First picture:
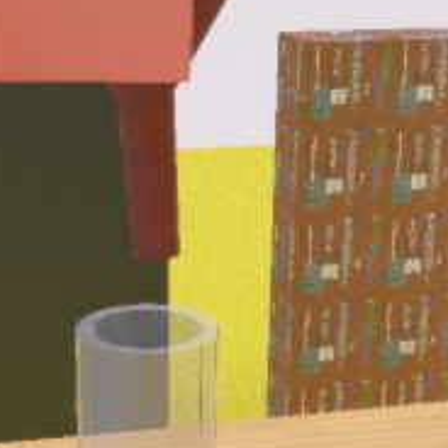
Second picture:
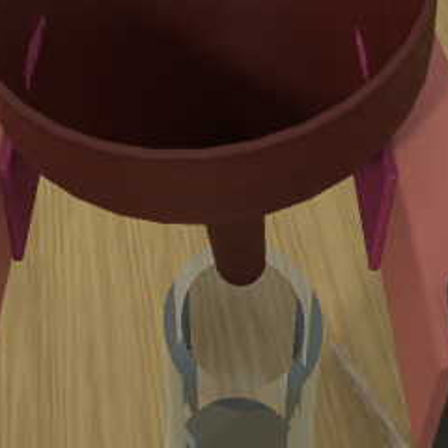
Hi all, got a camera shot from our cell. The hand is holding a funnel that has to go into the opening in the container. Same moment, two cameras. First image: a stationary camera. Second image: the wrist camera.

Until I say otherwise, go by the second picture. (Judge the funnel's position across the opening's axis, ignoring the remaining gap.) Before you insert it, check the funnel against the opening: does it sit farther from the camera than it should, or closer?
Farther

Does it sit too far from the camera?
Yes.

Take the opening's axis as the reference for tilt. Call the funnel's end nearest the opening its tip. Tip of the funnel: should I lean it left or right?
Left.

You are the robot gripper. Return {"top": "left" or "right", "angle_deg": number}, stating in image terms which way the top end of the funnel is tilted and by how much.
{"top": "left", "angle_deg": 5}

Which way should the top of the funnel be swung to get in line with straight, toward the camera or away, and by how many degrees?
Away from the camera, 4°

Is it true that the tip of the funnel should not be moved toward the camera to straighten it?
No

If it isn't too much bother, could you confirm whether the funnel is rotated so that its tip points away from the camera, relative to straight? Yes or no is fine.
Yes
